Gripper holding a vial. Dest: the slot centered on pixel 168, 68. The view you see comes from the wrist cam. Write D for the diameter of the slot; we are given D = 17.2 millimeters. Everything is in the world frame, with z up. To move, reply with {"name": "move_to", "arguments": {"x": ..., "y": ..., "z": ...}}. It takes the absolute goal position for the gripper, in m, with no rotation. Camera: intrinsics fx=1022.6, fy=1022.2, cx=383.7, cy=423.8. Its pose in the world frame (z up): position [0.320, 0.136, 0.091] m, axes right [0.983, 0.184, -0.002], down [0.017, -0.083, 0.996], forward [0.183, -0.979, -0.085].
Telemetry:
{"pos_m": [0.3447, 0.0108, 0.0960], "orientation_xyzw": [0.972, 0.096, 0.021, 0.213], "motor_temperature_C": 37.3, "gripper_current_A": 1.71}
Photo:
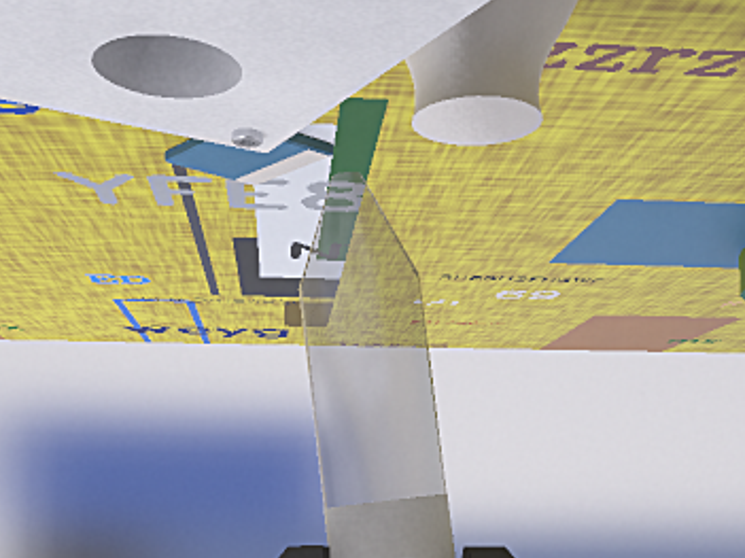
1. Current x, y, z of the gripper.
[0.3447, 0.0108, 0.0960]
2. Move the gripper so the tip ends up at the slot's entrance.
{"name": "move_to", "arguments": {"x": 0.3224, "y": 0.0188, "z": 0.0871}}
